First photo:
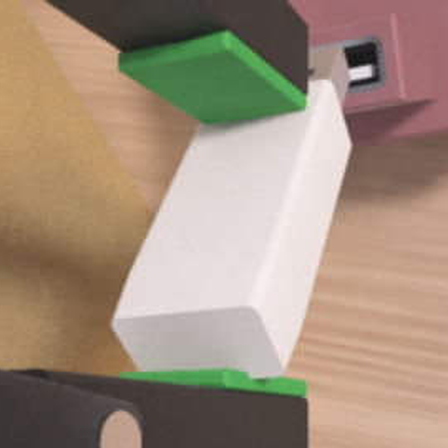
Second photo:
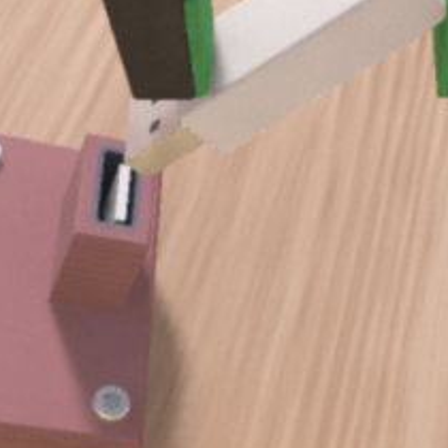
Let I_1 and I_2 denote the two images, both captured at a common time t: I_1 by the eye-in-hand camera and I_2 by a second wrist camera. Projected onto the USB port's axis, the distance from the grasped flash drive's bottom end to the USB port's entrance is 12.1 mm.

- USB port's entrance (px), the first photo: (334, 70)
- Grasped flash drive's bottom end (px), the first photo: (300, 69)
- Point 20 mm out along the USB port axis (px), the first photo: (275, 69)
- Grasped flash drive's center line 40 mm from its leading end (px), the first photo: (222, 283)
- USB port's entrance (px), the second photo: (118, 187)
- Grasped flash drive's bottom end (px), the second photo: (138, 138)
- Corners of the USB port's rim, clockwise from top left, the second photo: (104, 149), (138, 156), (132, 227), (96, 220)
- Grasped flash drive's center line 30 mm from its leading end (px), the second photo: (305, 32)
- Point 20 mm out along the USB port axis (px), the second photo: (152, 103)
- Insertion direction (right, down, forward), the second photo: [-0.35, 0.60, 0.72]
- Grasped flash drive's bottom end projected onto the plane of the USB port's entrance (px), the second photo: (117, 187)
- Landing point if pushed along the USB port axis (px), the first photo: (334, 70)

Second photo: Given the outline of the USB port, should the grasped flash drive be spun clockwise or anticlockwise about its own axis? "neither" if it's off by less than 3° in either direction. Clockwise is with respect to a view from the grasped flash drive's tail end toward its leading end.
neither

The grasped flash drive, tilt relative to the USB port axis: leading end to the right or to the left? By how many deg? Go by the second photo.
Left, 28°

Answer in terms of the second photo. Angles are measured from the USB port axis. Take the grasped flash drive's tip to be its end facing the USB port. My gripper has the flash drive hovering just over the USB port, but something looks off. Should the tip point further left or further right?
Further right.

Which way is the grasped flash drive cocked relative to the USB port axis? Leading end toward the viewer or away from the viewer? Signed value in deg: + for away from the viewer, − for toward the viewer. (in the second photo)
-11

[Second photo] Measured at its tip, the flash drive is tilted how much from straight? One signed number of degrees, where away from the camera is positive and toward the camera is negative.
-11°

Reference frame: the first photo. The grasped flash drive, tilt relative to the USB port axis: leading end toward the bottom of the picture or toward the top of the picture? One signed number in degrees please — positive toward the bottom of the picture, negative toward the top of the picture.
-29

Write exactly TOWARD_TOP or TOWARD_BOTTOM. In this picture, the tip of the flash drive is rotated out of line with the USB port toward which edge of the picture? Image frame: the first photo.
TOWARD_TOP
